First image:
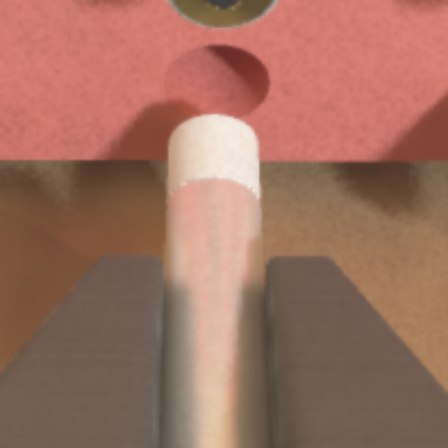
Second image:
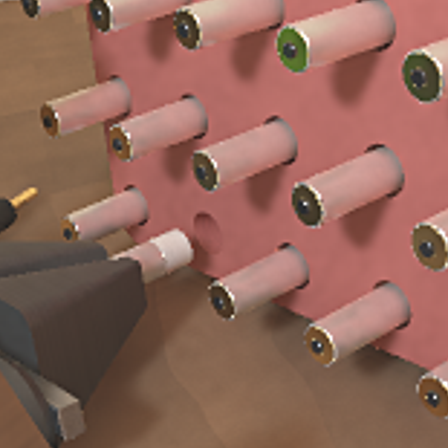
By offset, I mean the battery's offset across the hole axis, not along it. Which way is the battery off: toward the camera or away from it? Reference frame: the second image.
Away from the camera, 0.7 mm.
